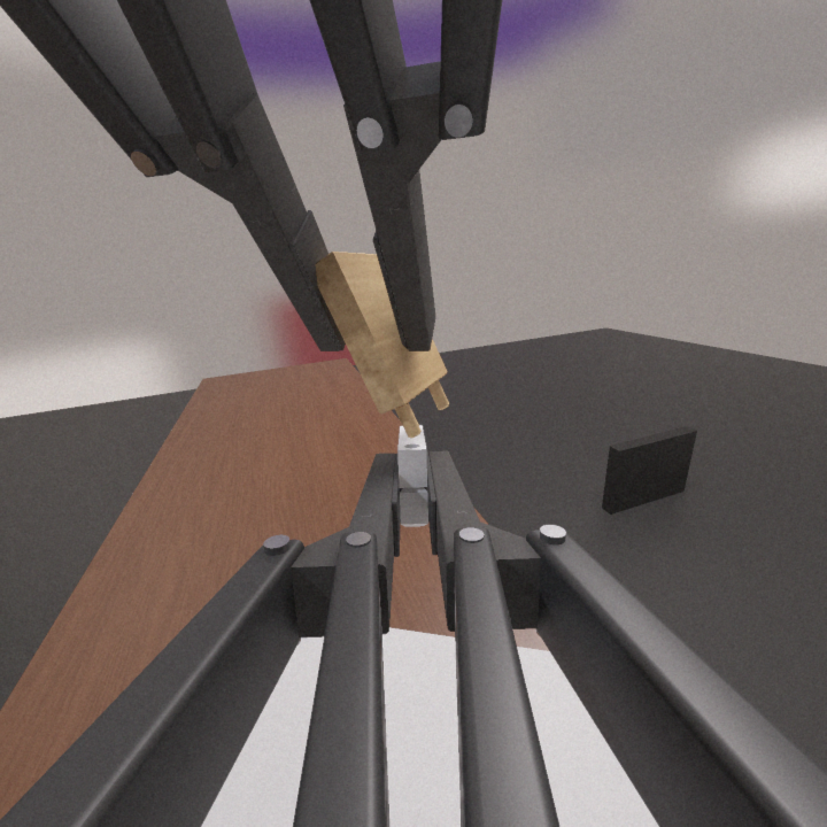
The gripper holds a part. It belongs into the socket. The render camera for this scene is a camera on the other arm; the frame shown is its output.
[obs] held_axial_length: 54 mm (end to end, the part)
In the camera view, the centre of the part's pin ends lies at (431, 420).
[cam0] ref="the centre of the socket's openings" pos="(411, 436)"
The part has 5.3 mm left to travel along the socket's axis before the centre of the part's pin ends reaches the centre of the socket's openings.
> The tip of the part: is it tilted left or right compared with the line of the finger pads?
right

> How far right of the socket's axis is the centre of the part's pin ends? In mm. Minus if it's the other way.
6.5

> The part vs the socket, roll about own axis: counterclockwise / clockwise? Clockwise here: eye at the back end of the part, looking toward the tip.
clockwise

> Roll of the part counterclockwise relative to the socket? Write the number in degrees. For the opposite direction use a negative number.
-25.9

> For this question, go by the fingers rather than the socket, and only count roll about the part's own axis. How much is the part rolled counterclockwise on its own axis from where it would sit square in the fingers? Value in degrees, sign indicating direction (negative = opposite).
-10.8

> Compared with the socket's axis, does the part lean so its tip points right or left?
right

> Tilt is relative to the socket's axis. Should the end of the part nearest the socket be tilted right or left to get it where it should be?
left
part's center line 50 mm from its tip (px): (362, 272)
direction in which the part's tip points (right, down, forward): [0.42, 0.90, 0.14]
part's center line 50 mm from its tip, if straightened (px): (426, 255)
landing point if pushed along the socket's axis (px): (431, 436)
